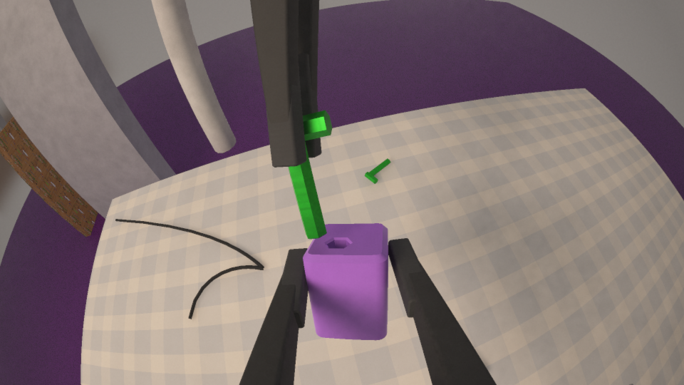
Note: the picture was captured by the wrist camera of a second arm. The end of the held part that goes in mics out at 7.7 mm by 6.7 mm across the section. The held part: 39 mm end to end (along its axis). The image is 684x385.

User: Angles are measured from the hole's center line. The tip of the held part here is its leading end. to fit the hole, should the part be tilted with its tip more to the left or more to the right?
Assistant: left

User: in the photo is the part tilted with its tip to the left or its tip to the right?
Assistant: right

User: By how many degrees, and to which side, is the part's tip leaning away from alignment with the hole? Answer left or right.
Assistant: 7 degrees, right

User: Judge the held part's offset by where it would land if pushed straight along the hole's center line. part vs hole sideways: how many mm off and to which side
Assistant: 7.1 mm, left

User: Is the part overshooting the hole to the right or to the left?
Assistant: left
